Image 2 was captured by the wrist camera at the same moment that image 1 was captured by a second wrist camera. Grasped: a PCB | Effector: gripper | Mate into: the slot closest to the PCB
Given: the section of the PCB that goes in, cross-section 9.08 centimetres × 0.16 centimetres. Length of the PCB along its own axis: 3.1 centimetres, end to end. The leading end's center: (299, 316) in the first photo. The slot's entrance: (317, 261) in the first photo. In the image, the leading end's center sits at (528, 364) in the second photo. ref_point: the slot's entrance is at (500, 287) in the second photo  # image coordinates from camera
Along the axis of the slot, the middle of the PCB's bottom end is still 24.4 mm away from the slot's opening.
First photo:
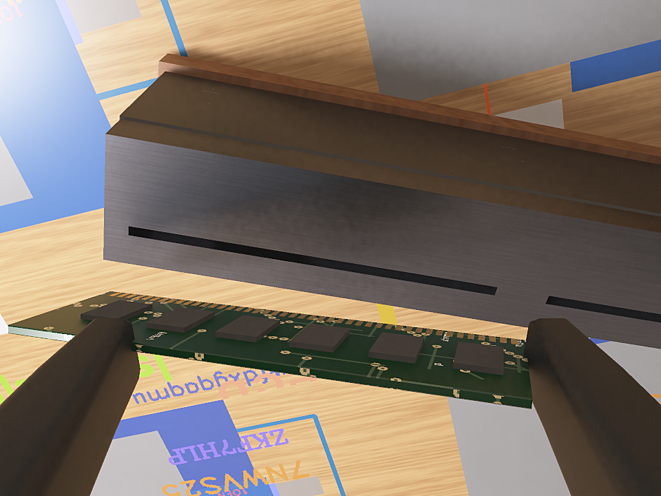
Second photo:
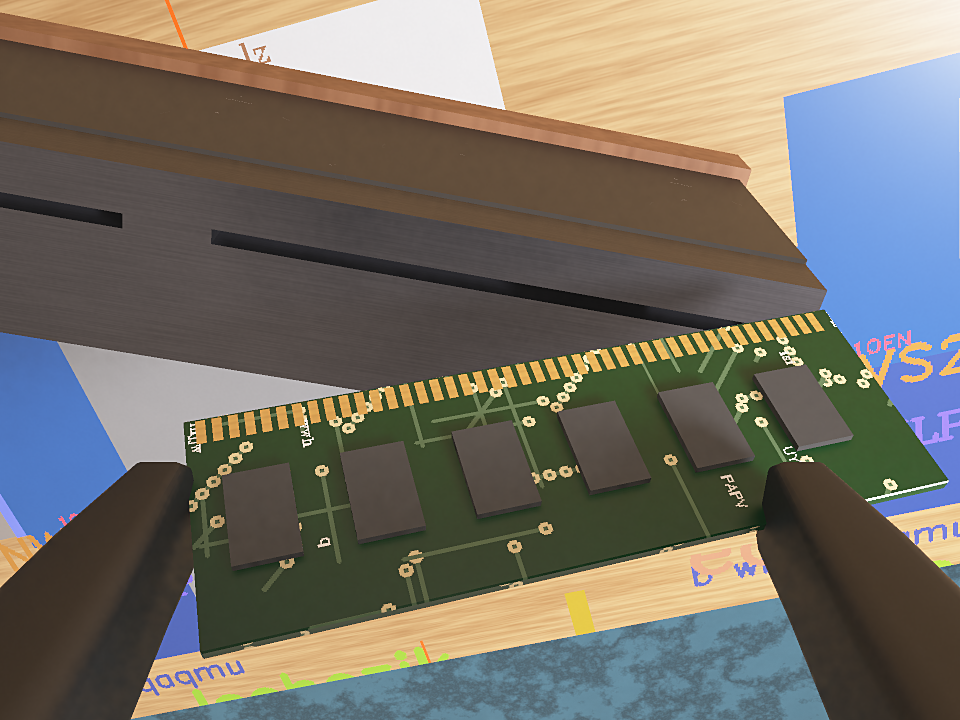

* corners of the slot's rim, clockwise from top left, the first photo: (134, 227), (492, 286), (489, 294), (134, 236)
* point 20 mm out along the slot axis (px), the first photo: (315, 307)
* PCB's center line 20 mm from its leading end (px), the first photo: (264, 343)
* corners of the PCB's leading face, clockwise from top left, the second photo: (201, 418), (810, 310), (806, 318), (204, 425)
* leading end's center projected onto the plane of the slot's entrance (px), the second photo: (520, 291)
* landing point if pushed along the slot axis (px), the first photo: (303, 259)
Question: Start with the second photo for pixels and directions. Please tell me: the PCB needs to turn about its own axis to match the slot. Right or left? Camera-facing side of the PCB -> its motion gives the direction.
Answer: right
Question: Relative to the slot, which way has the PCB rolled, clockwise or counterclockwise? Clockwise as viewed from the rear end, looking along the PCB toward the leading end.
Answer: counterclockwise
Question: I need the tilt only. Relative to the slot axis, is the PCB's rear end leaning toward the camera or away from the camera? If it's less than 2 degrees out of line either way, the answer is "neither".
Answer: away
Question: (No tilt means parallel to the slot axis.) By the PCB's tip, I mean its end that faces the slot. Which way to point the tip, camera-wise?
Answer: Away from the camera.
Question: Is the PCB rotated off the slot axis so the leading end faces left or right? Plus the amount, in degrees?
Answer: left, 13.6 degrees
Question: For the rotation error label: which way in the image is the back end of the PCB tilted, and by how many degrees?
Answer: Right, 13.6°
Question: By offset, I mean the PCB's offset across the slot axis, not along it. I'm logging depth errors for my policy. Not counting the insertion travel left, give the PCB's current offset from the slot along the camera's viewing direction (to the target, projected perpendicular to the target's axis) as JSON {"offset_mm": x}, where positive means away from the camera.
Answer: {"offset_mm": 1.0}
